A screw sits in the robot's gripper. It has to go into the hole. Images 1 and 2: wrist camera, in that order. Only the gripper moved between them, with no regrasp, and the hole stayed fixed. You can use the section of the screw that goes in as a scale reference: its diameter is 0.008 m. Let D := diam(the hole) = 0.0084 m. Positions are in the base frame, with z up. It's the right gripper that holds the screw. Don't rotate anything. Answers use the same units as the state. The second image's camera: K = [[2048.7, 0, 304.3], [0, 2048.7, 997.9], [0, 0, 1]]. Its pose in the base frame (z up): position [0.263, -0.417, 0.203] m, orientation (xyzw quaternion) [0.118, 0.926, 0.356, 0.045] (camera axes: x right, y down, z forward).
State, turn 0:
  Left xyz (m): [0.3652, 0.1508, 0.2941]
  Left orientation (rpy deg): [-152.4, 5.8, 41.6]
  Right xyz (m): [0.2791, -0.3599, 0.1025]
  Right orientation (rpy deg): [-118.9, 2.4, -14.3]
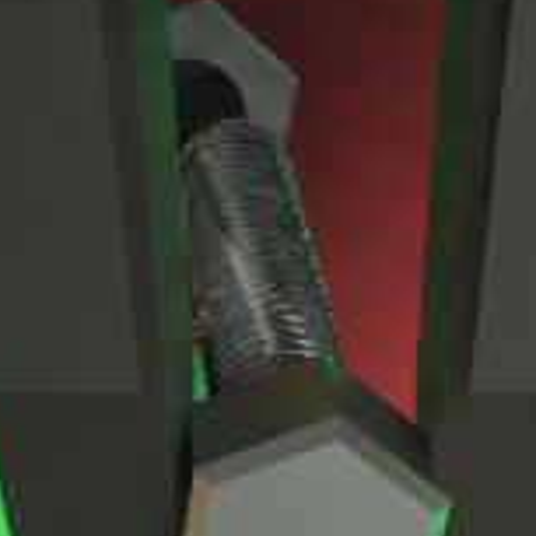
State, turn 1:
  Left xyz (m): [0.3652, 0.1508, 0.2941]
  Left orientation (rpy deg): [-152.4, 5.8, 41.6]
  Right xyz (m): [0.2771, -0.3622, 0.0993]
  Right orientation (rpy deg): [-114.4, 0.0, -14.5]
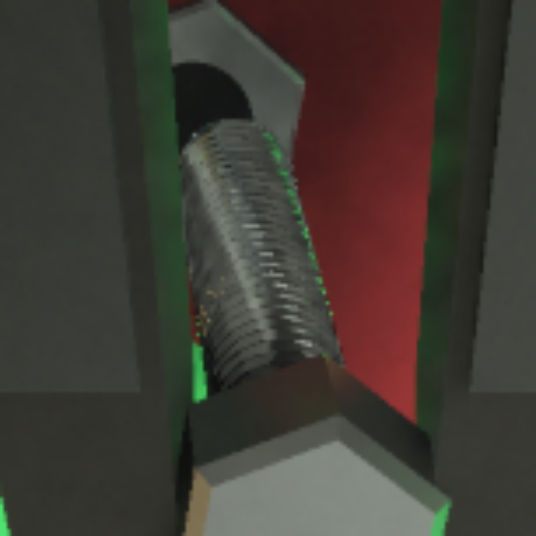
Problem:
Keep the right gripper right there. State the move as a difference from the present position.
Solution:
[0.0000, 0.0000, 0.0000]
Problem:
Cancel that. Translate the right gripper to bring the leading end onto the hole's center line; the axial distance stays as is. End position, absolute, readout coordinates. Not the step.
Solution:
[0.2799, -0.3633, 0.0993]
